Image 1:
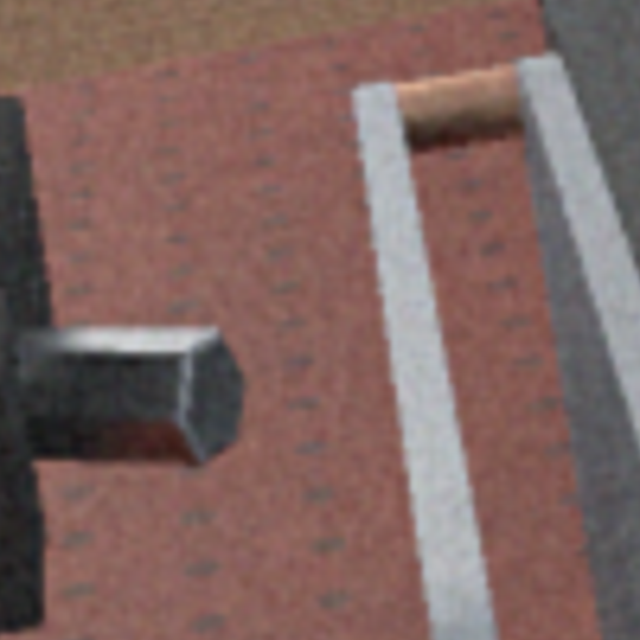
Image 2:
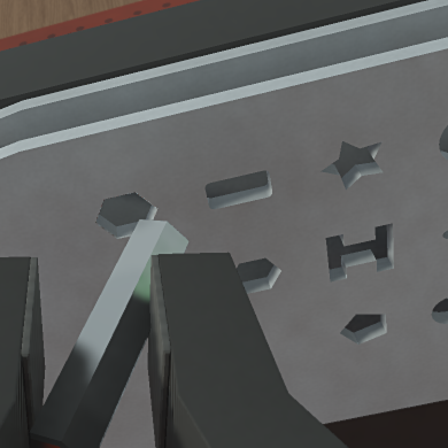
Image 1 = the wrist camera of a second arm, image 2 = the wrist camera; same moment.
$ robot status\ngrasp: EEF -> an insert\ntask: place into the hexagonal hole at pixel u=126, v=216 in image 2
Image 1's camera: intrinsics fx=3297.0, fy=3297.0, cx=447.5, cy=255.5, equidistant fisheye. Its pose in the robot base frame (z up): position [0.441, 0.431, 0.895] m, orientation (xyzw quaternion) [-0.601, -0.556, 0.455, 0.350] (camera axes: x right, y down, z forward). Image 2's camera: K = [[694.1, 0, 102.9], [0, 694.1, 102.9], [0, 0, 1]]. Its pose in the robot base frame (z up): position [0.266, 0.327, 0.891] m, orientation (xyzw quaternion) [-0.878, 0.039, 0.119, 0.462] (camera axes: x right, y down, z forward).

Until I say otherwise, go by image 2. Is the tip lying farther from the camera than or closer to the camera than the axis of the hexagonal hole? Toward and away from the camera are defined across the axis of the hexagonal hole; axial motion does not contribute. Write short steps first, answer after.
Image 2: tip at [162, 236], hexagonal hole at [126, 216]
Image 1: tip at [216, 398], hexagonal hole at [407, 409]
Let g be the gap along the axis, d the offset away from image 2's camera, and s the offset to the right in image 2
s ≈ 4.9 mm
In image 2 it looks 3.5 mm out along the axis: 0.68 g + 0.73 d - 0.02 s = 3.5
In image 1 it looks 11.5 mm out along the axis: 1.0 g + 0.01 s = 11.5
Solving: g = 11.5 mm, d = -5.7 mm
So: Closer

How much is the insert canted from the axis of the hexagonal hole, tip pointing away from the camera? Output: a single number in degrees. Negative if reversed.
-5

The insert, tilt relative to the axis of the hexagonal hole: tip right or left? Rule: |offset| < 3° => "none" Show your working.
Tip at [162, 236]
30 mm back along its center line: [68, 433]
If it were straight, that would be at [198, 437]
The difference has a component of 130.2 px left
At about 9.11 px/mm, that's 130.2 / 9.11 = 14.3 mm
Its back end leans asin(14.3 / 30) = 28° that way, so its tip points right
So: Right

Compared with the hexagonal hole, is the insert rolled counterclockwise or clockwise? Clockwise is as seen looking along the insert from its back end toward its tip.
Counterclockwise
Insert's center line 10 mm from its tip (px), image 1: [81, 395]
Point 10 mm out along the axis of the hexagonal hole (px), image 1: [253, 435]
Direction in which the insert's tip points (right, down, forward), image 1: [0.89, -0.01, -0.45]
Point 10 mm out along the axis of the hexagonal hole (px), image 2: [132, 262]
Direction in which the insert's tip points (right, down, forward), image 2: [0.41, -0.61, 0.68]
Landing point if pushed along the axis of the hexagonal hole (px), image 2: [152, 184]
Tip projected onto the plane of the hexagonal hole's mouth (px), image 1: [398, 366]

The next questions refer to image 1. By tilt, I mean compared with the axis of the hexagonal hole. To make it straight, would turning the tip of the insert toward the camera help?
No

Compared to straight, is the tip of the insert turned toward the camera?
Yes

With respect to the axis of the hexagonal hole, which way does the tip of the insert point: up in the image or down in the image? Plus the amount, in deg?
9° down

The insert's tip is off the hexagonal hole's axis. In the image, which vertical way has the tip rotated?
Down
